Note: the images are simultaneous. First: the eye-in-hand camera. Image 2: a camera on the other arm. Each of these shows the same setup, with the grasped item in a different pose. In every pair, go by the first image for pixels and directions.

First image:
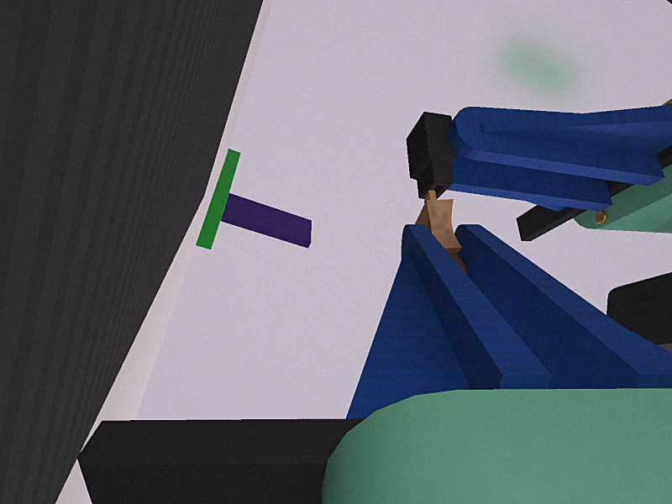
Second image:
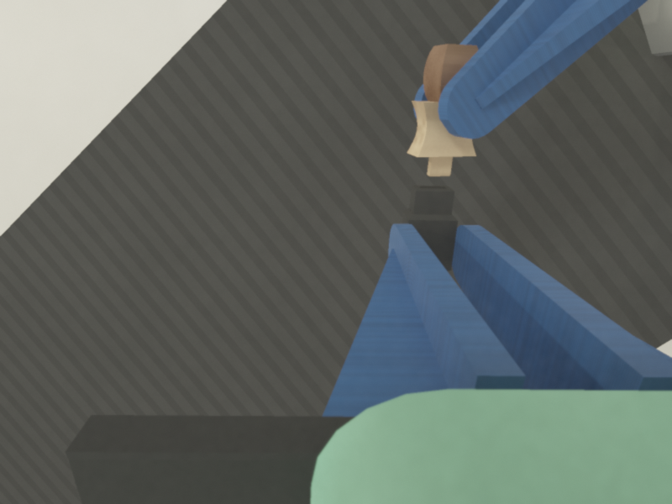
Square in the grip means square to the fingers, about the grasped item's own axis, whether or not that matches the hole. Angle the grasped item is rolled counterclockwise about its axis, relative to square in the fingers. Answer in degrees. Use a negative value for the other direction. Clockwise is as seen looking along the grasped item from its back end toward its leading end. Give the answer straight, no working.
0
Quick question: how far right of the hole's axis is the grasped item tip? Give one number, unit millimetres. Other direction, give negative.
-1.9
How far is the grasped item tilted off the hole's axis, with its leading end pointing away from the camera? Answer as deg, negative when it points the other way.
-1
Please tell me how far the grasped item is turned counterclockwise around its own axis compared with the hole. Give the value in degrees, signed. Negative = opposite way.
13
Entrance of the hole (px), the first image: [435, 191]

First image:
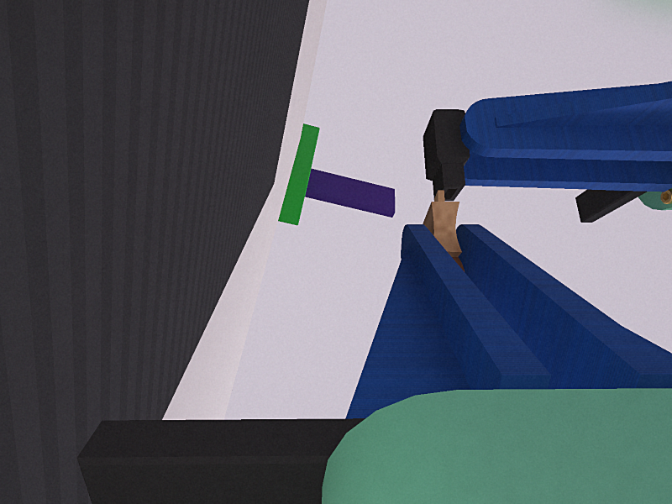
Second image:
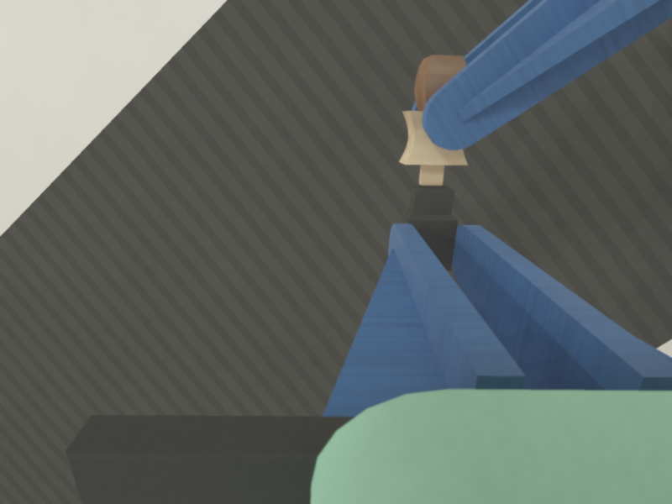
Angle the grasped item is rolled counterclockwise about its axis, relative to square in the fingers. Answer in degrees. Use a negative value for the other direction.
5
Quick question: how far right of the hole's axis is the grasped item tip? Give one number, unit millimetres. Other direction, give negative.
-2.8
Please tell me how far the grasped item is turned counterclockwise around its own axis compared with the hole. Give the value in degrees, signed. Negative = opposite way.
5
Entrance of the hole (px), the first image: [449, 194]

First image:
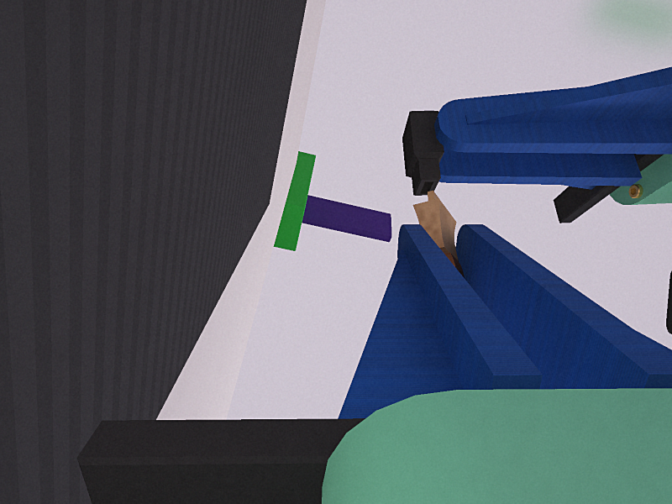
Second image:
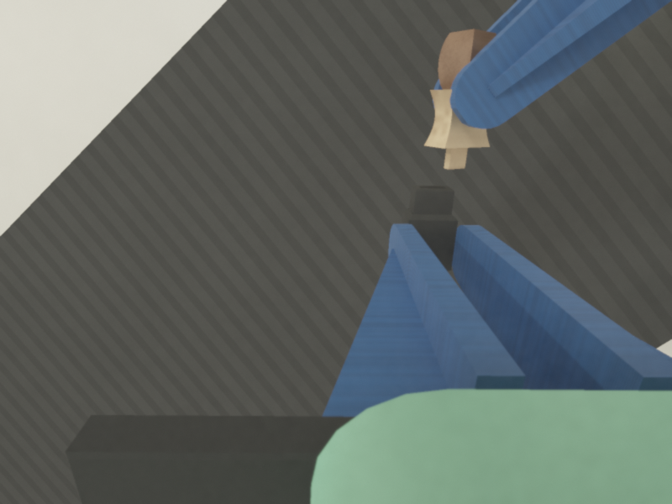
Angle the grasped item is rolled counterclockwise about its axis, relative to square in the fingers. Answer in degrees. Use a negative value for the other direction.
31
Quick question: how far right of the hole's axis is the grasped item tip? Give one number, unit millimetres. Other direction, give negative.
1.7
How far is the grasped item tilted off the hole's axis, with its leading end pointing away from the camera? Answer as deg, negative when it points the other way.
1
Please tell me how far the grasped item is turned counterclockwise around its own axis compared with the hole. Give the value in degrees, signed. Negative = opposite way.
31
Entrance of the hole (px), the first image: [426, 187]

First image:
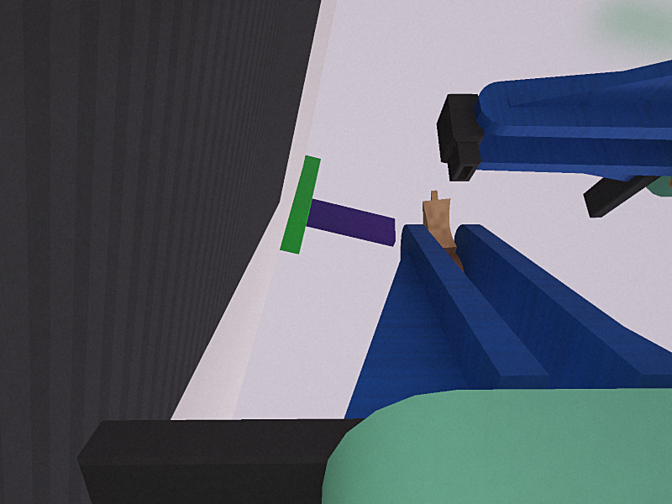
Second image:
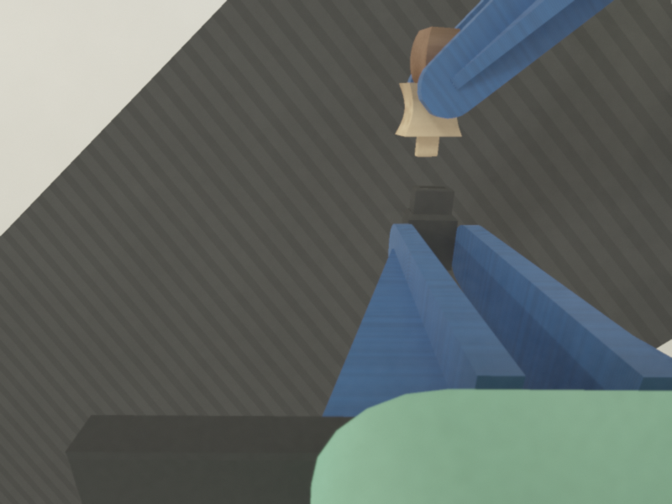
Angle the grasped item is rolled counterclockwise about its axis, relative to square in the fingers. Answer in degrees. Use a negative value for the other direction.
13
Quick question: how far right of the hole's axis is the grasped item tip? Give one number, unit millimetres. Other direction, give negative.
-9.3
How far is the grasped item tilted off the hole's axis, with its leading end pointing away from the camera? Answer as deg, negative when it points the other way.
0
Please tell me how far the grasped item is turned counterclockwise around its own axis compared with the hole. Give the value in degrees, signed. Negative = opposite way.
13
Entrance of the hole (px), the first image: [464, 173]

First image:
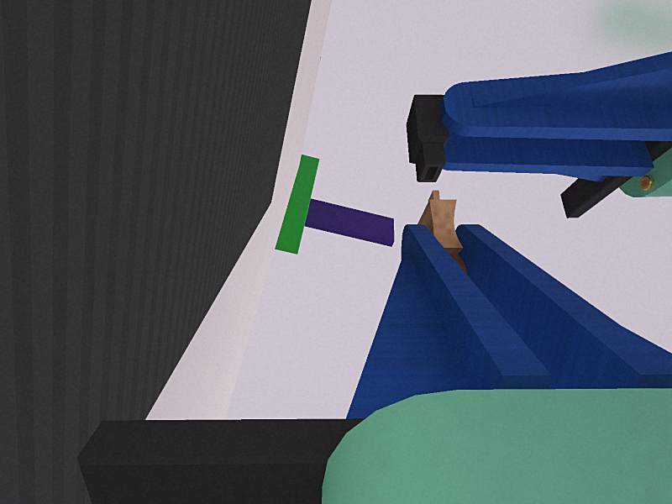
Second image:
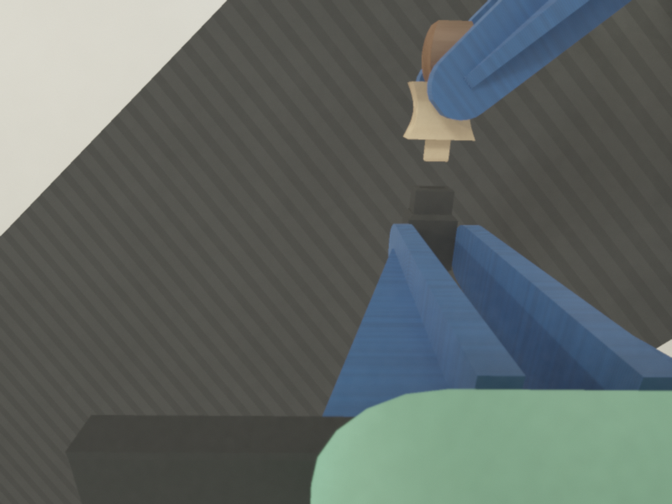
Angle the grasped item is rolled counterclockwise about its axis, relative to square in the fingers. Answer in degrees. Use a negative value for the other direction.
0
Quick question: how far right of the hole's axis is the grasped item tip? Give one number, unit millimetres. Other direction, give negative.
0.0
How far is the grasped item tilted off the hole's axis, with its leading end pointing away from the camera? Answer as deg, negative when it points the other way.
0
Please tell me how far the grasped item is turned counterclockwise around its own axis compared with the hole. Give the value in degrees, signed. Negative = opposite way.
0
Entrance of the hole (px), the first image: [430, 173]

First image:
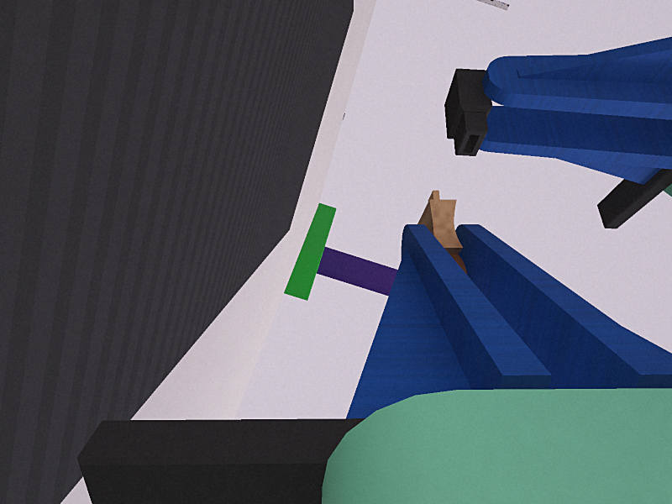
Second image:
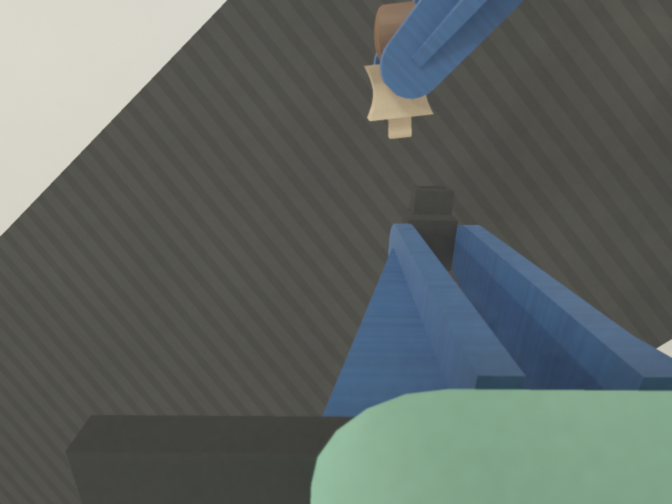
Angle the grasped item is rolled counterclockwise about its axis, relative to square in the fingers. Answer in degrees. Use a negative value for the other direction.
0
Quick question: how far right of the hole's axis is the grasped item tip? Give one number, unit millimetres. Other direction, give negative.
-11.4
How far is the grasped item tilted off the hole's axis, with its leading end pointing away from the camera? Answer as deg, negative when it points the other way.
-8
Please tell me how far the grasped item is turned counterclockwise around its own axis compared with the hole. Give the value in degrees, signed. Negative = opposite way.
0
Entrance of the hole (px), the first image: [471, 144]
